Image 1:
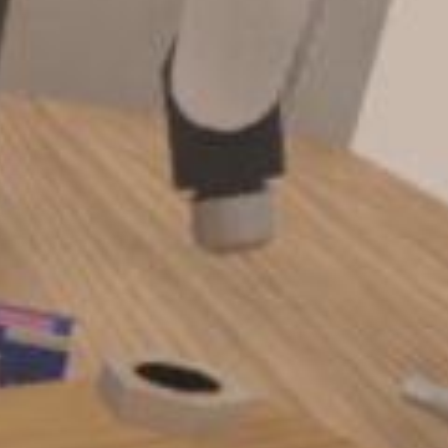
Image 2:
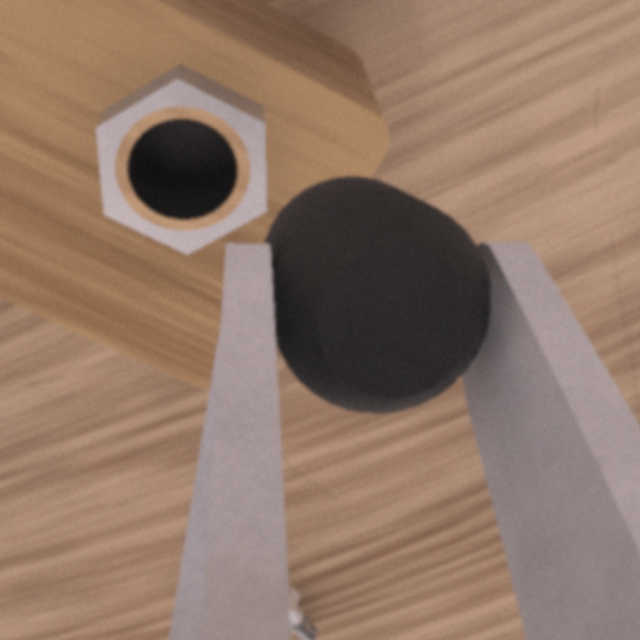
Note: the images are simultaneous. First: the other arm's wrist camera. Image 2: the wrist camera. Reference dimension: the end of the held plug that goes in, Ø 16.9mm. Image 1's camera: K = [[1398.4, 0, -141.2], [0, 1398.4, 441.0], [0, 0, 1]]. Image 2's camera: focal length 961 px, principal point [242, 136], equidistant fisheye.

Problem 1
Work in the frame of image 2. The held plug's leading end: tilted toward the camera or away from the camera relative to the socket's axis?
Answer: Away
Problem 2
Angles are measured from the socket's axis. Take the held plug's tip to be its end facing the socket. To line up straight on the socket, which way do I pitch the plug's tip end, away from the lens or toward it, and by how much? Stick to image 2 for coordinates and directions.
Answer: Toward the lens, 20°
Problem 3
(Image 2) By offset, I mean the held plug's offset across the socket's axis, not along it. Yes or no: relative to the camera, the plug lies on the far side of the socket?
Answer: Yes
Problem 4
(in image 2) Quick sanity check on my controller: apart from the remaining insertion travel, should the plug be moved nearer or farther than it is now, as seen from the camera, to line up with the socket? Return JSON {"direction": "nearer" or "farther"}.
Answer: {"direction": "nearer"}
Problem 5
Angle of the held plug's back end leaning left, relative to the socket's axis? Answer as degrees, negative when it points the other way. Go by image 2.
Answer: -2
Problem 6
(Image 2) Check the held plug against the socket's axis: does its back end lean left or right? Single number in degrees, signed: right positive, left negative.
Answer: 2
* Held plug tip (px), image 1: [236, 250]
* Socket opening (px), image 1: [177, 378]
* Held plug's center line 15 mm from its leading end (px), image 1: [228, 177]
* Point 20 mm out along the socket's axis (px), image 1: [201, 281]
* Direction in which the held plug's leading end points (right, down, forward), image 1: [0.15, 0.96, 0.21]
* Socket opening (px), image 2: [182, 170]
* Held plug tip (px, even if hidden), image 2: [337, 248]
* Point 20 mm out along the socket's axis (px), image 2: [174, 228]
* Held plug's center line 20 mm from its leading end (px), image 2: [357, 274]
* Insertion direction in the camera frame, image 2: [0.00, -0.37, 0.93]
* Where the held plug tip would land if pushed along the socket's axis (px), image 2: [324, 180]
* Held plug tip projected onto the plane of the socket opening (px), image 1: [209, 354]
